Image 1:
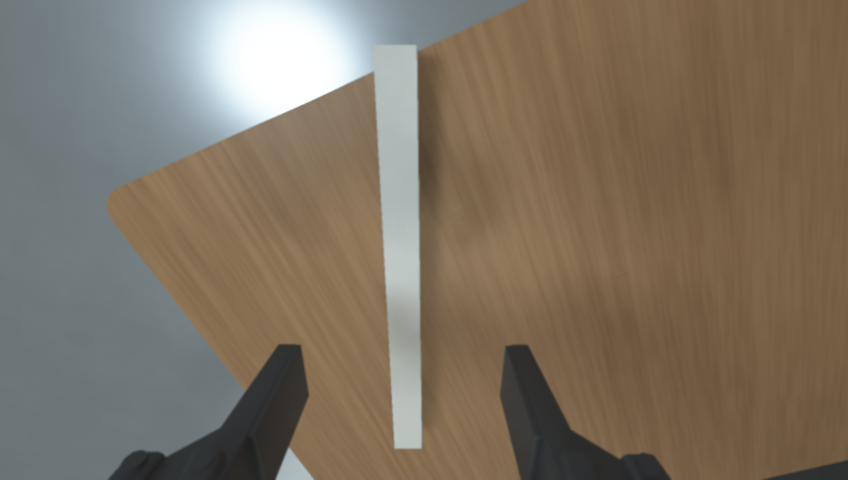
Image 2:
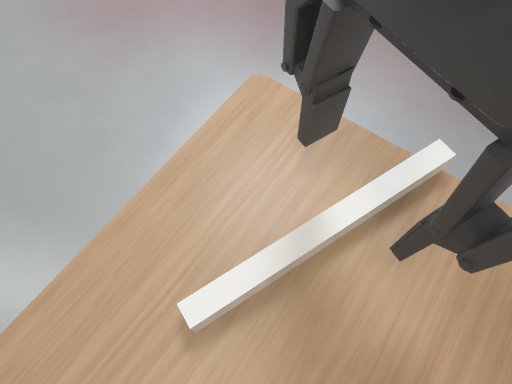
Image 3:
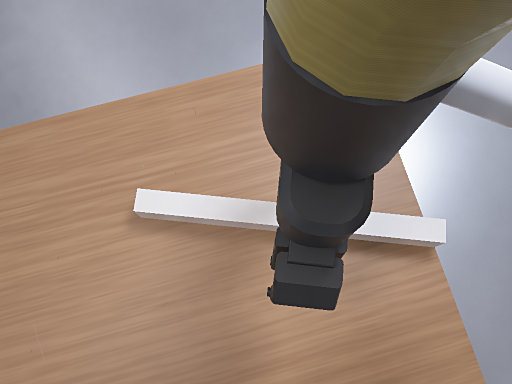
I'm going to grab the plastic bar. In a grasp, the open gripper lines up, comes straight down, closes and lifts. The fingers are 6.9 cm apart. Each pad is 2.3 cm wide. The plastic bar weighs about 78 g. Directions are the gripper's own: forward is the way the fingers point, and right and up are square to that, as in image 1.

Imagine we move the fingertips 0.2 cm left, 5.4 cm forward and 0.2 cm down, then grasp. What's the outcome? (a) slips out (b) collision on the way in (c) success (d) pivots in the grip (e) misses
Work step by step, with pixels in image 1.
Open fingertips: (336, 296) and (475, 296)
Their height above the table: 2.6 cm
Way in: clear.
Between the pads: nothing. They close 0.3 cm short of it.
Answer: e
